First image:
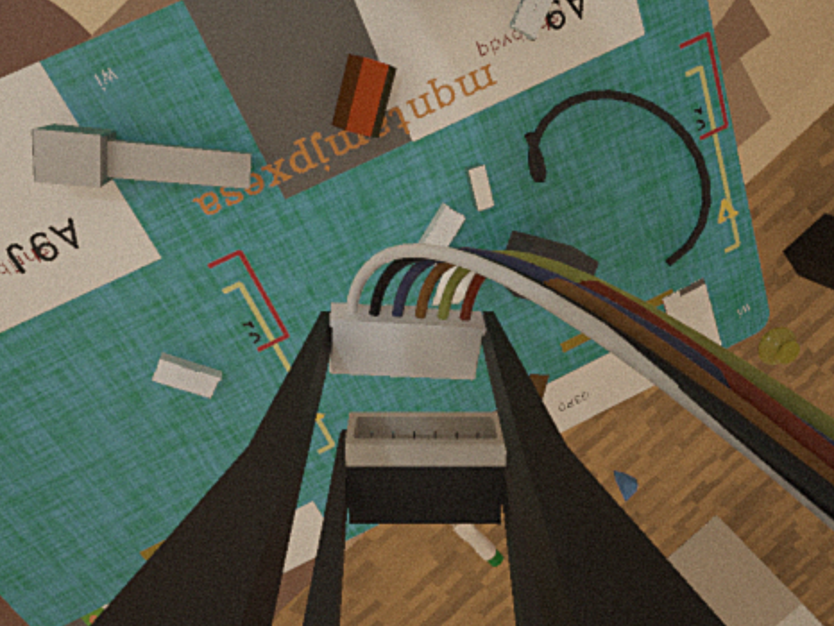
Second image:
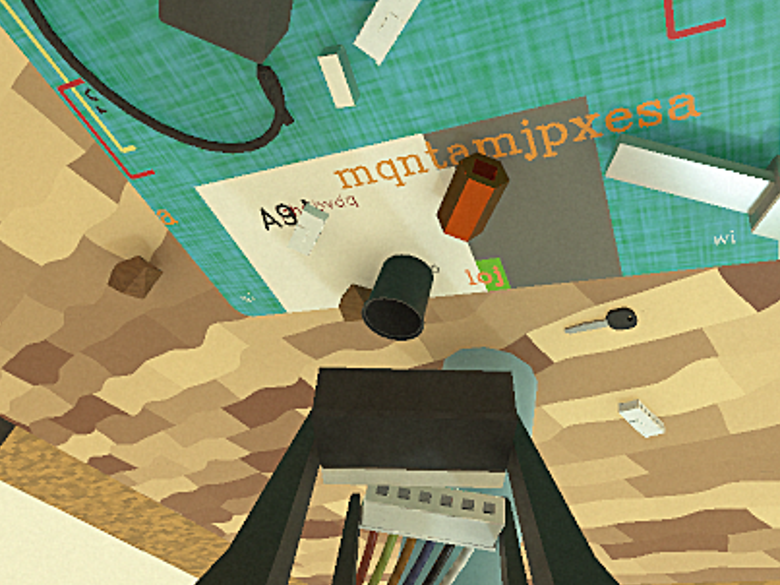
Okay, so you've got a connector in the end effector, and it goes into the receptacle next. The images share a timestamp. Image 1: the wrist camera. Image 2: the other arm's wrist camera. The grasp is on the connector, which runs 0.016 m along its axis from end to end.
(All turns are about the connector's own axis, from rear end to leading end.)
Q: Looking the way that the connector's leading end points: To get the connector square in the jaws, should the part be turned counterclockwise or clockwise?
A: clockwise
